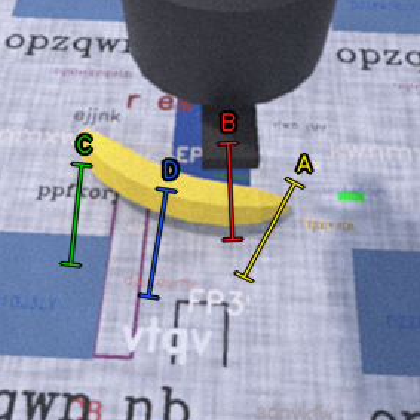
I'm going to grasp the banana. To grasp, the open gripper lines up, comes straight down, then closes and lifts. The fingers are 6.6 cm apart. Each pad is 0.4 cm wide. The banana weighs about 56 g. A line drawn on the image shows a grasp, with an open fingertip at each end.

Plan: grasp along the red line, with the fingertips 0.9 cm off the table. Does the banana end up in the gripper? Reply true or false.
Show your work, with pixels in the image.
Open fingertips: (228, 143) and (232, 239)
Way in: clear.
The fingers overlap it by 1.5 cm from their tips.
Width at the pads: 2.6 cm
Once gripped, the pads press on it about 5° from head-on.
Weight: about 56 g
Center of mass: (170, 185), 3.7 cm horizontally from the middle of where it's gripped
The pads can hold that.
Answer: true
